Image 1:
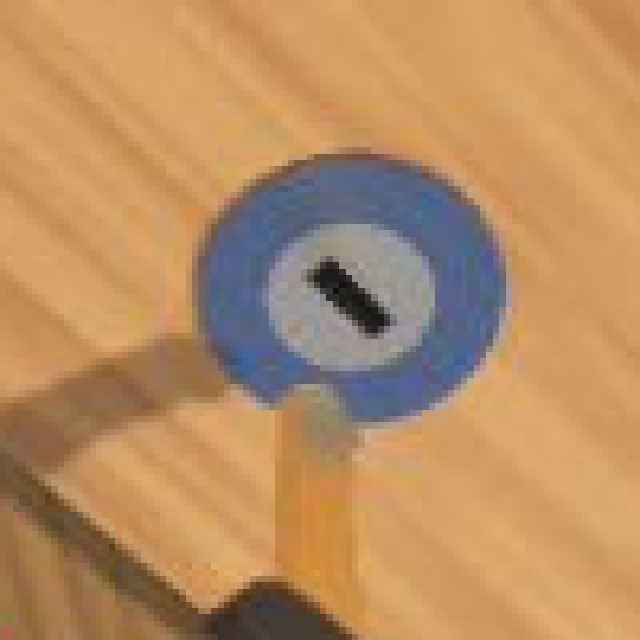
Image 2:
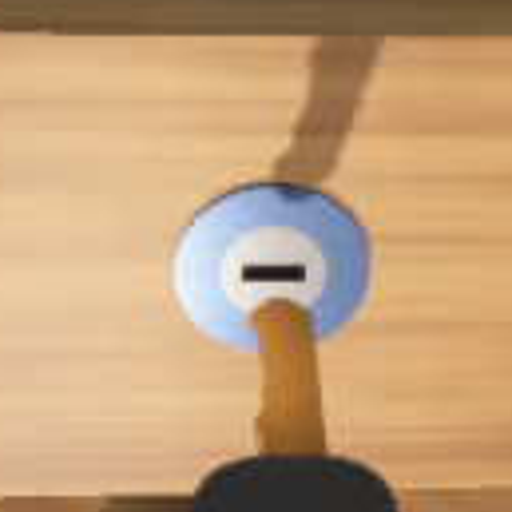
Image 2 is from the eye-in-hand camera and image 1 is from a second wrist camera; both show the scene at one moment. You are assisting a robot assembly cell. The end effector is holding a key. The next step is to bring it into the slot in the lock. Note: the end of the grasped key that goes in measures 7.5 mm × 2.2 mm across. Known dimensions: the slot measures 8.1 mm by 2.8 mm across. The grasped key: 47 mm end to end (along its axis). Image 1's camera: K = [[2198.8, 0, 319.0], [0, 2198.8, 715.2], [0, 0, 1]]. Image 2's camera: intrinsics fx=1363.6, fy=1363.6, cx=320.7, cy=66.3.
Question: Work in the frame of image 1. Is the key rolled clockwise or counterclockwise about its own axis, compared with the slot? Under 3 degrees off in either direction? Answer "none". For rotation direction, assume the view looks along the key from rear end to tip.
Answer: none
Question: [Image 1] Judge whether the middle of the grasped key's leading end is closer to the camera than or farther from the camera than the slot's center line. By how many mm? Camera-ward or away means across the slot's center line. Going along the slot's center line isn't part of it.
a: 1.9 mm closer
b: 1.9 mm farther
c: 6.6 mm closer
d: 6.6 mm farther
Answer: b
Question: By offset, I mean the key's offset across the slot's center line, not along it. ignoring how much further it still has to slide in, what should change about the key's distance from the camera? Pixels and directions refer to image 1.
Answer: make it closer
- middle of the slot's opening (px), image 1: (350, 298)
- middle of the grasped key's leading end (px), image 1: (322, 401)
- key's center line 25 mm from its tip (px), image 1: (323, 609)
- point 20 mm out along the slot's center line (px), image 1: (354, 445)
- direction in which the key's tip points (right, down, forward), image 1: [0.00, -0.67, 0.74]
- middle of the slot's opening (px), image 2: (273, 272)
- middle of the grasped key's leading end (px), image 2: (278, 305)
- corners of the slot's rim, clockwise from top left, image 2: (241, 263), (305, 262), (304, 281), (240, 282)
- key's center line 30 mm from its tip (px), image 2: (291, 483)
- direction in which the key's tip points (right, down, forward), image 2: [-0.07, -0.42, 0.91]
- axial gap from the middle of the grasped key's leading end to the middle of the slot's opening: 11.5 mm
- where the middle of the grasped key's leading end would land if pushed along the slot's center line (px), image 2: (274, 252)
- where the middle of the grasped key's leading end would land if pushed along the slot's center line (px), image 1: (321, 319)
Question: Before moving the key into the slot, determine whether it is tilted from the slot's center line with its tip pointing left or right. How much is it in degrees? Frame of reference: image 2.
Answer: 0 degrees
